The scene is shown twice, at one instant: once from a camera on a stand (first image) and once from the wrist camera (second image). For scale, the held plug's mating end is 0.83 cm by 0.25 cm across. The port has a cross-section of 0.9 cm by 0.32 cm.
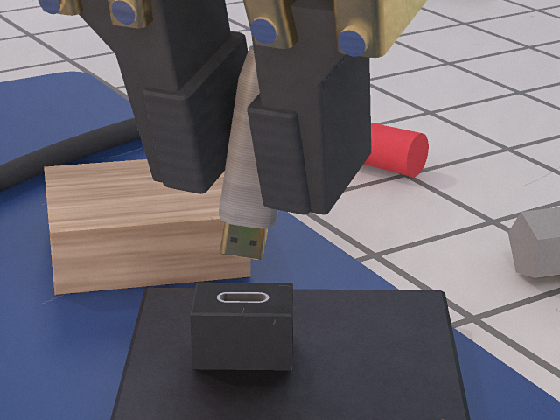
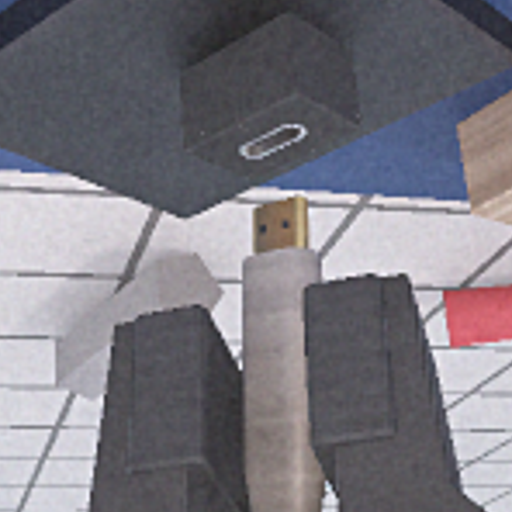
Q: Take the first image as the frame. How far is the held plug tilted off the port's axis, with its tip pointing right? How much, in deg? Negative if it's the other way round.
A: -9.2

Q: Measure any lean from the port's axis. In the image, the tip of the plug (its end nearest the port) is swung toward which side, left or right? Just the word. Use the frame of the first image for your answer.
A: left

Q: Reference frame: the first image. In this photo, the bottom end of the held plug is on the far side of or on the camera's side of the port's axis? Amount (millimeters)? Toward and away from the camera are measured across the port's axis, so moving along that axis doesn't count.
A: 0 mm

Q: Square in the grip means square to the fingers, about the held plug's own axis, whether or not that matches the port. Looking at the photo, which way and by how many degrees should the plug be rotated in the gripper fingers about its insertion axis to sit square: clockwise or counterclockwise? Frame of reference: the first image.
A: clockwise, 27.0°

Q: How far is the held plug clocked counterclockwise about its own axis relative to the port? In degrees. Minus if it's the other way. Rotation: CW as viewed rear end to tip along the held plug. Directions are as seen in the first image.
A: +0.5

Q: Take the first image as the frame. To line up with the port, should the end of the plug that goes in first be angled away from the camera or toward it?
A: away

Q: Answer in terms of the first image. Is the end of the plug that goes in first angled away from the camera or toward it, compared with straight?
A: toward
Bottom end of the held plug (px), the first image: (241, 255)
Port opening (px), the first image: (242, 297)
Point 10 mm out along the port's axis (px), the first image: (242, 250)
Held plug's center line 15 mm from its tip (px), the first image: (253, 180)
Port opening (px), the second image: (272, 141)
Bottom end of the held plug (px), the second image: (280, 202)
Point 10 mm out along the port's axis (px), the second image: (279, 211)
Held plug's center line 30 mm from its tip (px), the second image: (284, 442)
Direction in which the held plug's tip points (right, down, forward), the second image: [0.00, -0.97, 0.24]
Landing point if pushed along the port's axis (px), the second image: (274, 141)
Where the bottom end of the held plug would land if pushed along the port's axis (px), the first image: (241, 297)

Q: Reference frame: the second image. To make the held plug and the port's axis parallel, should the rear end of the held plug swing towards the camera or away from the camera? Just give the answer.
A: Towards
